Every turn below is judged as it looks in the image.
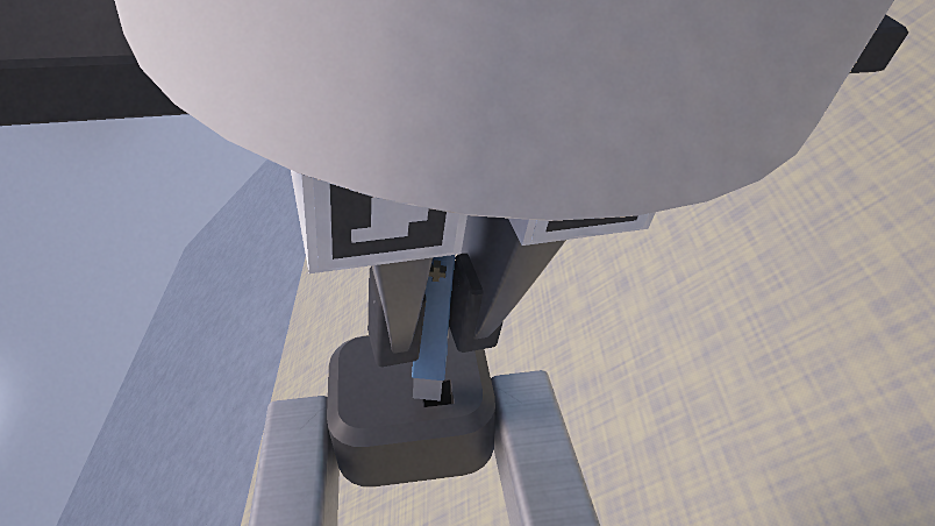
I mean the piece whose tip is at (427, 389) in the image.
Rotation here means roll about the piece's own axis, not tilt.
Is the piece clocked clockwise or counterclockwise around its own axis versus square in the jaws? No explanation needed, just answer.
clockwise
